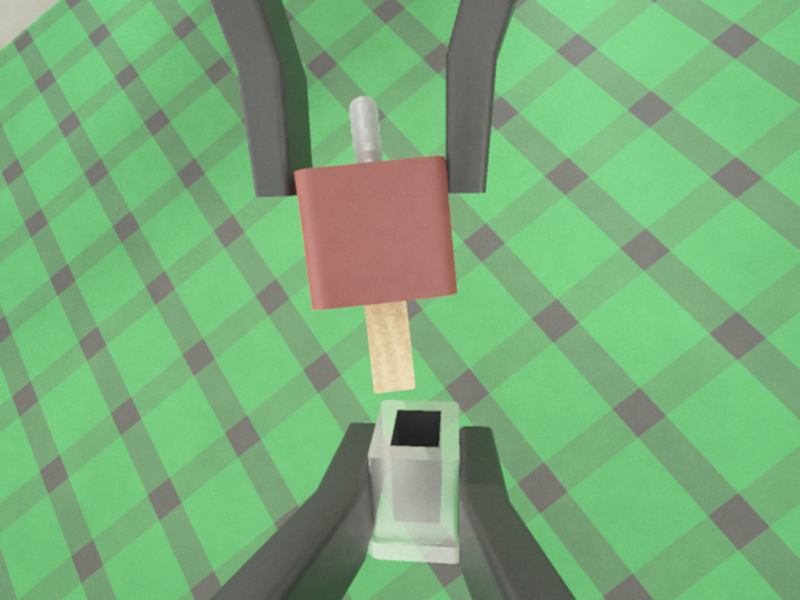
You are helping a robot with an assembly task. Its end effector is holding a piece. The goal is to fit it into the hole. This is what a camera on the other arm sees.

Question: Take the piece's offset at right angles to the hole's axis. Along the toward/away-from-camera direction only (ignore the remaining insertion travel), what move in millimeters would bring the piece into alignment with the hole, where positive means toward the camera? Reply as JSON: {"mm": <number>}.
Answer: {"mm": 4.6}
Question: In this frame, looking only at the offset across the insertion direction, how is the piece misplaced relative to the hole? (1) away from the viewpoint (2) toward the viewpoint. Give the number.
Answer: 1
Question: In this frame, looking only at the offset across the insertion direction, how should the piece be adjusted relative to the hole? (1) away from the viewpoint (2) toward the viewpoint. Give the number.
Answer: 2
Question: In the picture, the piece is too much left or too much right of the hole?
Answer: Too much left
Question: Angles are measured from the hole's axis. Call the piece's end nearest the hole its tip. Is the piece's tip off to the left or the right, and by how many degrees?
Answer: The right, 4°
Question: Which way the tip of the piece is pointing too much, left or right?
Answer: It points too much to the right.
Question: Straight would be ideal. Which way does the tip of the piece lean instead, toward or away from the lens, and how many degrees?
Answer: Toward the lens, 13°
